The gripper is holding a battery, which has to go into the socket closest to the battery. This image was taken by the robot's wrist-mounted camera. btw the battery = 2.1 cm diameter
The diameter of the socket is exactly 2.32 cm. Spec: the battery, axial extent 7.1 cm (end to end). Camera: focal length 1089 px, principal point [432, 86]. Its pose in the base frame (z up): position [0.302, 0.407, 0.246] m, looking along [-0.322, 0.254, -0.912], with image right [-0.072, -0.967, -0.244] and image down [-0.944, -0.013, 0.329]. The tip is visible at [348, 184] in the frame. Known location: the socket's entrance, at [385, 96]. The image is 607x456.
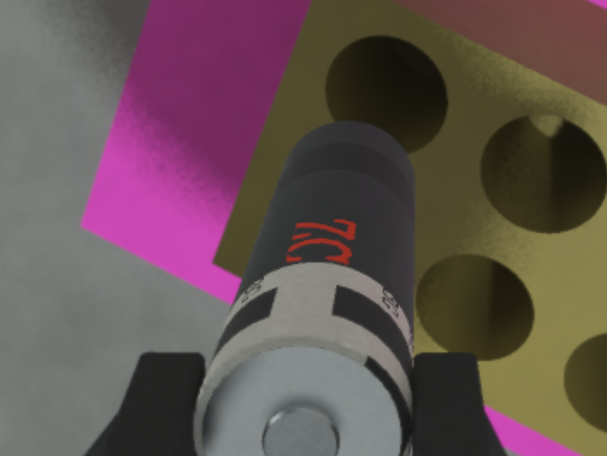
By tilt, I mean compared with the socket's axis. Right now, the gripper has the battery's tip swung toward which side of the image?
Left
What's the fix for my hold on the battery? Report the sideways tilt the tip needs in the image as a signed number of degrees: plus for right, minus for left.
15°
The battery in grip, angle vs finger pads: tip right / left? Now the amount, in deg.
right, 2°
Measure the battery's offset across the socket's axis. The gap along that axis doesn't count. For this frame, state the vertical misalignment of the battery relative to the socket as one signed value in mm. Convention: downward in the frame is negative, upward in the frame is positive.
-4.0 mm
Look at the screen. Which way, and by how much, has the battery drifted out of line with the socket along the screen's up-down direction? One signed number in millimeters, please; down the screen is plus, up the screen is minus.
+4.0 mm
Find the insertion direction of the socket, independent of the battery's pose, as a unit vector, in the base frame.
[0.00, 0.00, -1.00]
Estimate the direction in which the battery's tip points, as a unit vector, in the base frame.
[-0.07, 0.26, -0.96]
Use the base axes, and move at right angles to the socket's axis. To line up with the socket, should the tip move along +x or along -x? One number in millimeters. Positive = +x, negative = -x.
4.1
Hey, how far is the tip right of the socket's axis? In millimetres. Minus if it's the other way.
2.4
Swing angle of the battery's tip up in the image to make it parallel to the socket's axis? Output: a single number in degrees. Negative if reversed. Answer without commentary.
5
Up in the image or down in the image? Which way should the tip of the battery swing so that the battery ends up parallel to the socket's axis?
up
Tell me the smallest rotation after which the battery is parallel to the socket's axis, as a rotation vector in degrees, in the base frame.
[-15, -4, 0]
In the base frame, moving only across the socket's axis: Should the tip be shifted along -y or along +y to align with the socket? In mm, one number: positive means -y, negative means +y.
-2.1
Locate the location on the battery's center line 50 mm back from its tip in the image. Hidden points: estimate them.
[320, 336]
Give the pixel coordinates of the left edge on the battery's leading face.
[282, 182]
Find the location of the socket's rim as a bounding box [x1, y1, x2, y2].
[325, 35, 448, 155]
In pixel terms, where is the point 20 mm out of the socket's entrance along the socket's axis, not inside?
[351, 138]
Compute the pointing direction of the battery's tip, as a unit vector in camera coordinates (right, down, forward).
[-0.01, -0.26, 0.97]
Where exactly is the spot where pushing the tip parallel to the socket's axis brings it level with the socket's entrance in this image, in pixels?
[398, 118]
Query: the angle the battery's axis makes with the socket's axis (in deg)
16°
